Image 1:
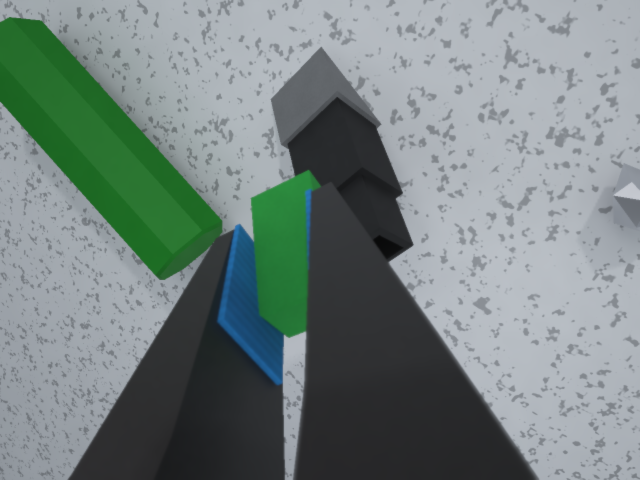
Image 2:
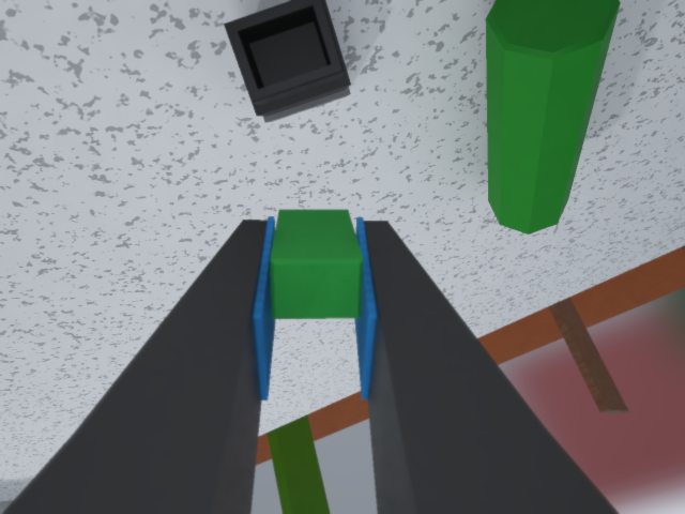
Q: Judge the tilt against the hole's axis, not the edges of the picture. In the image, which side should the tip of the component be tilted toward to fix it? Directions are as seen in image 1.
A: Left
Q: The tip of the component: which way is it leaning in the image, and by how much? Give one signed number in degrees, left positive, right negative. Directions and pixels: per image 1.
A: -2°
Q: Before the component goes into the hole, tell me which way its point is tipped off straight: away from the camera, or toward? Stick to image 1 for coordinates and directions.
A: Away
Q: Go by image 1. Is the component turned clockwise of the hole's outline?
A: Yes.
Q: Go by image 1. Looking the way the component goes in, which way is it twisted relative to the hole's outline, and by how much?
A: Clockwise, 19°
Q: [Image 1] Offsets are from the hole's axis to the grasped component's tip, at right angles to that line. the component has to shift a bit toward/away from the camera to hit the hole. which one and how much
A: away, 33 mm
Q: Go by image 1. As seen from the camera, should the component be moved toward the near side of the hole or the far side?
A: far
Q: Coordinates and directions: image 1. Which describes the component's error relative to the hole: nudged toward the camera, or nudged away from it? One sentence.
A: It's nudged toward the camera.
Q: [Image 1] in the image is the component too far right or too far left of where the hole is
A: too far left
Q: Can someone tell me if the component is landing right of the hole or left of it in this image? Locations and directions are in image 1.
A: It's landing left of it.
